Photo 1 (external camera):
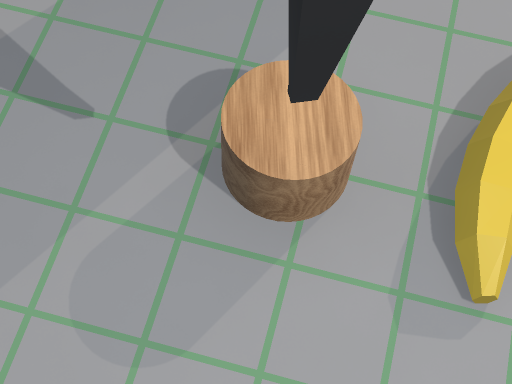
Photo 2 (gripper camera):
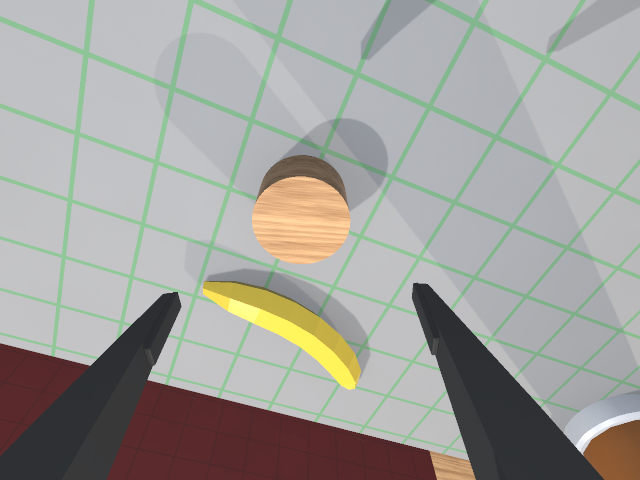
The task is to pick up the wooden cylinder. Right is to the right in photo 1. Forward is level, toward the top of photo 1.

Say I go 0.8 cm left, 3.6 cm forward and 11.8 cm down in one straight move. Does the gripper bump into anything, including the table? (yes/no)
yes
